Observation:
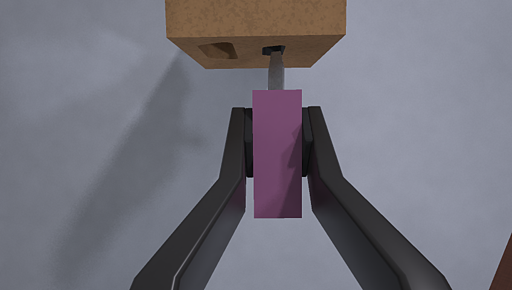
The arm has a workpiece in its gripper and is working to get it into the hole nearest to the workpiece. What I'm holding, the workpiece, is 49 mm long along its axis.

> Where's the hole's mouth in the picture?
[272, 51]
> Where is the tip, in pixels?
[275, 54]
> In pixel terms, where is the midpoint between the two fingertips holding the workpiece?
[275, 126]
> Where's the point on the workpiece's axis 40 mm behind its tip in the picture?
[276, 181]
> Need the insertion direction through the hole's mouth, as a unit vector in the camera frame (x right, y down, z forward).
[-0.01, -0.99, -0.10]
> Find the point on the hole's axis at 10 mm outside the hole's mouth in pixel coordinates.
[273, 82]
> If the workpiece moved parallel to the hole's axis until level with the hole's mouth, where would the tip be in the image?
[275, 47]
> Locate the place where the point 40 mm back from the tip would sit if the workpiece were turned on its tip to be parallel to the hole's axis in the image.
[276, 181]
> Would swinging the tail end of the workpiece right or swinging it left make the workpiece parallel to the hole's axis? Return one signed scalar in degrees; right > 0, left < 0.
0
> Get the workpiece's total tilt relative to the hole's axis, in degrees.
1°
